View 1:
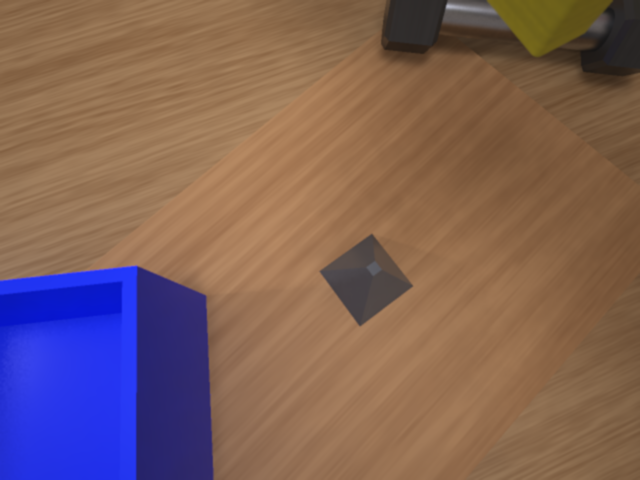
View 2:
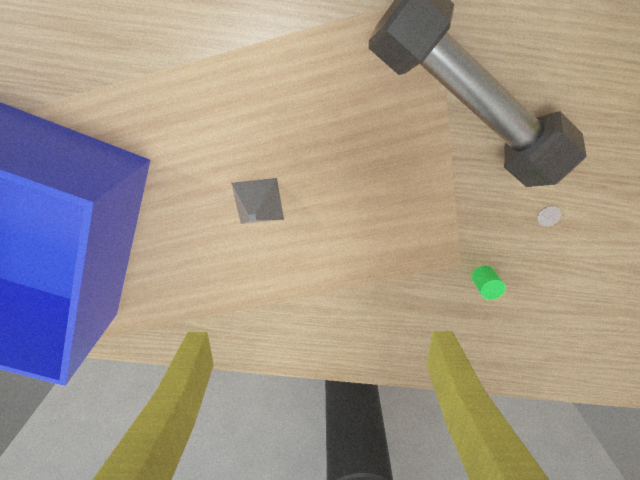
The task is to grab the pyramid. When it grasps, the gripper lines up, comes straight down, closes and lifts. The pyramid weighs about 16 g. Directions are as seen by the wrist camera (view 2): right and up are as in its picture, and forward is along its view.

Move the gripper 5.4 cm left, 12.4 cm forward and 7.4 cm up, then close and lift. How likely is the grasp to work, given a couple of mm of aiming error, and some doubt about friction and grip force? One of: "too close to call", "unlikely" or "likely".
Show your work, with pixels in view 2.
Open fingertips: [186, 201] and [308, 201]
Their height above the table: 3.5 cm
Way in: clear.
Between the pads: nothing. They close 0.7 cm short of it.
Answer: unlikely

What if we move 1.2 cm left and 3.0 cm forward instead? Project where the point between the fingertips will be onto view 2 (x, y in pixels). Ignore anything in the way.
[295, 331]

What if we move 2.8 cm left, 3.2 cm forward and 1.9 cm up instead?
[264, 293]

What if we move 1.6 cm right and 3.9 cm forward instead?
[351, 327]

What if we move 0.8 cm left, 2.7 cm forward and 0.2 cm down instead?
[303, 336]

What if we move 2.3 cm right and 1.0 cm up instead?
[375, 324]

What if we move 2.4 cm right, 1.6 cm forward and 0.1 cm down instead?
[371, 341]

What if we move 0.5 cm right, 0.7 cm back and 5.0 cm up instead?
[332, 228]

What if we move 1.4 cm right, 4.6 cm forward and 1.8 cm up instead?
[345, 290]
